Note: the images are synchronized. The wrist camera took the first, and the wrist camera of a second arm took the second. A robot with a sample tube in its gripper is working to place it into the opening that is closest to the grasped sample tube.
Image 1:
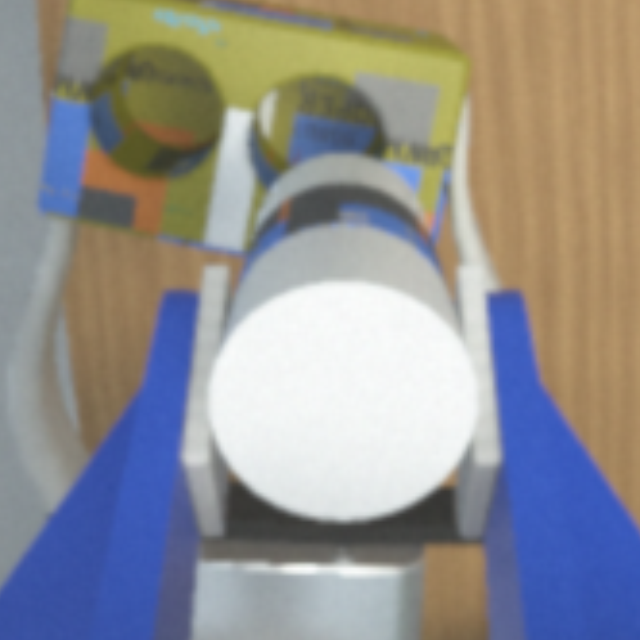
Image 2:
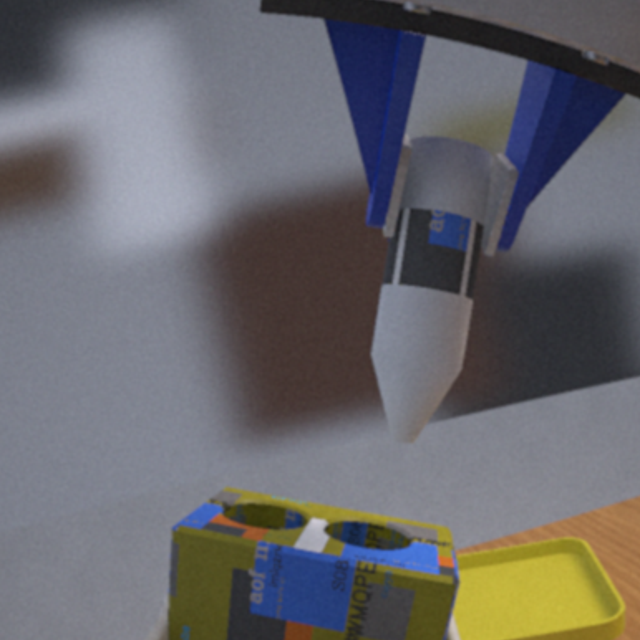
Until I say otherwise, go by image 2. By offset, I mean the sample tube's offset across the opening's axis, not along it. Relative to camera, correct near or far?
Far
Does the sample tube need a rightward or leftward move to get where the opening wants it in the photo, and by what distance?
Leftward, 4.7 mm
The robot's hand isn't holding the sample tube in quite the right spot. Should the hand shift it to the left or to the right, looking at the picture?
It should shift it to the left.
